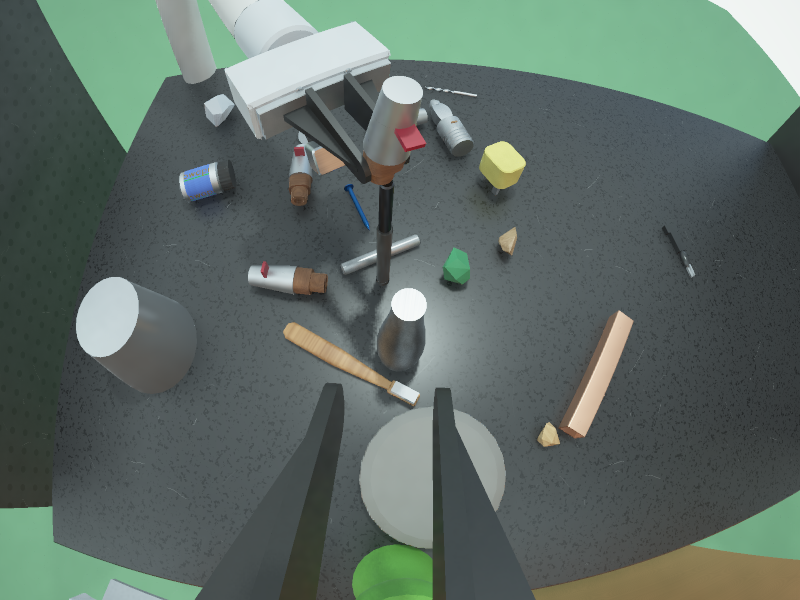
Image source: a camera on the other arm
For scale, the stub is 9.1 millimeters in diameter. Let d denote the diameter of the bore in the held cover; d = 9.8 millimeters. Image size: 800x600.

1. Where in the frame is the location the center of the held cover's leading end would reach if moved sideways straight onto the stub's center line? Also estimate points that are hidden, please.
(387, 173)

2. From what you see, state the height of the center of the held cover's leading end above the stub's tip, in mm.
8.2

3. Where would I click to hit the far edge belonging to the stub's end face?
(387, 178)

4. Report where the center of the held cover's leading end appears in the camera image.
(379, 173)

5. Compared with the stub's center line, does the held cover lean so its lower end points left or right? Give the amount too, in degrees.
7 degrees left

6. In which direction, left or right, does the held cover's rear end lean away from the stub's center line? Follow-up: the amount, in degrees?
7 degrees right

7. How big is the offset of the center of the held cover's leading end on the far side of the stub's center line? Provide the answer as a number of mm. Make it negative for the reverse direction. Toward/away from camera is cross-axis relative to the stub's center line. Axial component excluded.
0.4

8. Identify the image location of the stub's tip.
(386, 182)

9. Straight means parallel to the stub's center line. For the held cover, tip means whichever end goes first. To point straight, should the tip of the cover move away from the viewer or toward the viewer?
toward

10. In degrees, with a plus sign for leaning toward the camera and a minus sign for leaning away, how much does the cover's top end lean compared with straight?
+6°

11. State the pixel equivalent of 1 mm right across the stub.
1.7

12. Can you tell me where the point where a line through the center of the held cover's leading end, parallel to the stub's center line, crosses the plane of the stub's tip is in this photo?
(379, 181)

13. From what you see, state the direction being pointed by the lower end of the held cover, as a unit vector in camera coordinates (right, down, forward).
[-0.19, 0.26, 0.95]

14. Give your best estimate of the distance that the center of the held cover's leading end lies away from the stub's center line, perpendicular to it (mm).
4.3
